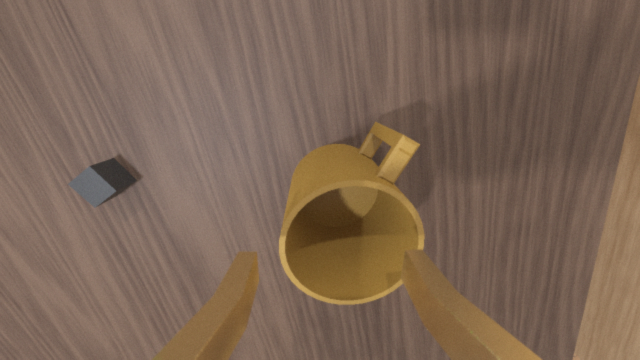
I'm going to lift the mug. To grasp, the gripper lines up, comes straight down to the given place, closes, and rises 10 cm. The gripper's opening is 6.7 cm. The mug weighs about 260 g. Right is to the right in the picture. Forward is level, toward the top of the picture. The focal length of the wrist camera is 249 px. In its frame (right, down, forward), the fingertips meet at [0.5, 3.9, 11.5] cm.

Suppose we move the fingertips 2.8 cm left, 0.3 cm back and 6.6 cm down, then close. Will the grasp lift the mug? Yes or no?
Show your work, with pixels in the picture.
Open fingertips: [237, 209] and [332, 208]
Their height above the table: 6.3 cm
Way in: clear.
The fingers overlap it by 3.5 cm from their tips.
Width at the pads: 0.6 cm
Once gripped, the pads press on it head-on.
Weight: about 260 g
Center of mass: [344, 201], 4.3 cm horizontally from the middle of where it's gripped
The pads can hold that.
Answer: Yes
